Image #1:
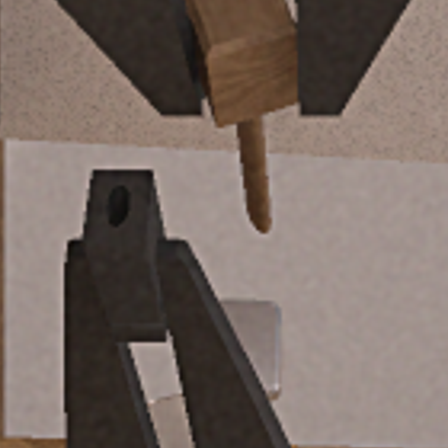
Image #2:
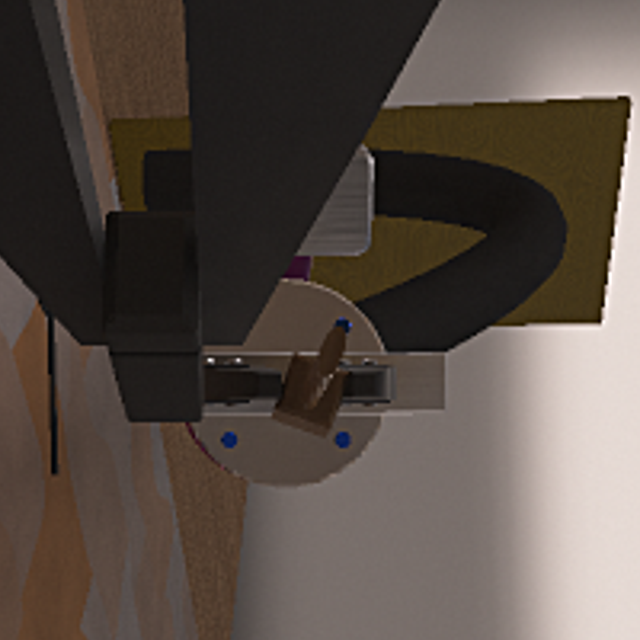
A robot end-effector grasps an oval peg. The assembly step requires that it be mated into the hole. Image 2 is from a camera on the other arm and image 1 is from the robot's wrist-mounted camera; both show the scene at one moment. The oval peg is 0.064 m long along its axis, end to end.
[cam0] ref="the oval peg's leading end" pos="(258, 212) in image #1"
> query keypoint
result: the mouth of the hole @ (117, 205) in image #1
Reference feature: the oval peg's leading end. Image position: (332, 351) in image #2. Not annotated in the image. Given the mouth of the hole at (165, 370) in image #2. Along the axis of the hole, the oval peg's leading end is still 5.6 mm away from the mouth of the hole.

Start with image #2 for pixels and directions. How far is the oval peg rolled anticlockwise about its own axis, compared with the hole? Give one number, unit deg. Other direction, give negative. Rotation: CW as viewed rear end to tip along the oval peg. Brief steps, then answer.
Across its tip, its midline runs from (320, 347) to (343, 355)
Matched to the hole, that would run from (320, 351) to (343, 351)
So it's rolled about 20° anticlockwise
So: 20
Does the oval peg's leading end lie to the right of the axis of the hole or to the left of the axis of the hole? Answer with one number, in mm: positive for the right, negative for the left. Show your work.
Tip at (332, 351), hole at (165, 370)
Gap along the axis ≈ 5.6 mm
Pushed straight in, it lands at (335, 338)
Its miss has a component of 167.2 px to the right
Scale that way ≈ 6.69 px/mm
Offset = 167.2 / 6.69 = 25.0 mm
So: 25.0
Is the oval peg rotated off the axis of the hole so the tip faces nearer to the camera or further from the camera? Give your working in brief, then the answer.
Tip at (332, 351)
50 mm back along its center line: (310, 394)
If it were straight, that would be at (309, 437)
The difference has a component of 42.0 px further from the camera
At about 4.88 px/mm, that's 42.0 / 4.88 = 8.6 mm
Its rear end leans asin(8.6 / 50) = 10° that way, so its tip points nearer to the camera
So: Nearer
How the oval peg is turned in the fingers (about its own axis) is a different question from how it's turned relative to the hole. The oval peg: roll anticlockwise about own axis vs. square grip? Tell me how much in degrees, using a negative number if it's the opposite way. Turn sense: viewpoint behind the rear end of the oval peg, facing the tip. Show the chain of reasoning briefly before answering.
Across its tip, its midline runs from (320, 347) to (343, 355)
Square in the fingers, that would run from (320, 351) to (343, 351)
So it's rolled about 20° anticlockwise
So: 20
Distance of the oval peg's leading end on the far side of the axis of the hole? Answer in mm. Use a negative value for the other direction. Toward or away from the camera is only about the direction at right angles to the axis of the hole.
6.8
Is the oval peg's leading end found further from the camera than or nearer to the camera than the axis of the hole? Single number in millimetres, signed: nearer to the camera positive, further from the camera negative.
-6.8
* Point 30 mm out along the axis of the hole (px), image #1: (91, 99)
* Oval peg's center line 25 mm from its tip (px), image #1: (251, 146)
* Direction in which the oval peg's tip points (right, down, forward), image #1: [0.02, 0.46, 0.89]
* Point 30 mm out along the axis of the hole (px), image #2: (174, 425)
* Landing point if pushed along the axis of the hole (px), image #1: (259, 229)
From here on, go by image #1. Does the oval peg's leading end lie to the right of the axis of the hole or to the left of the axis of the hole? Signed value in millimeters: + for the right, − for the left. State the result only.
23.8
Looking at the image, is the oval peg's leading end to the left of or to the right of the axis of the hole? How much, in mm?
23.8 mm right
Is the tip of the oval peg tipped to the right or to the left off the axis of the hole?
Right
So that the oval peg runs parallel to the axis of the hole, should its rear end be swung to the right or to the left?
Right
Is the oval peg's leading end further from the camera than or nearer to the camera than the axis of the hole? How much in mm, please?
10.1 mm nearer
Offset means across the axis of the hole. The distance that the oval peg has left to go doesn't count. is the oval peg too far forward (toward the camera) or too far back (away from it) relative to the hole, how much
too far forward, 10.1 mm
